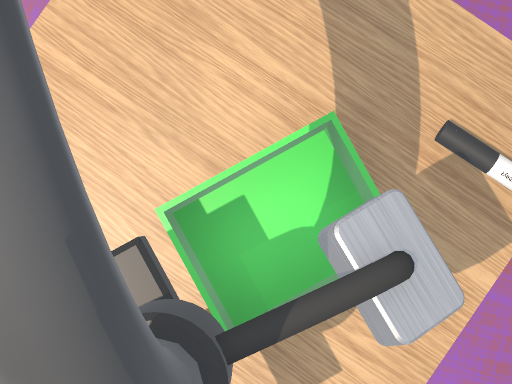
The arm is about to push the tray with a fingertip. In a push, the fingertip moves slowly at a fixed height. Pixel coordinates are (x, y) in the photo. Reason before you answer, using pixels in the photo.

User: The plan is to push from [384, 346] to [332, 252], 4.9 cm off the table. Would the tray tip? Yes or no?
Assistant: Center of mass: [280, 228]
The push is 4.9 cm up, and the edge of the base is 5.0 cm past the center of mass.
Tipping takes table friction over about 1.0, and most tables have less.
Answer: No
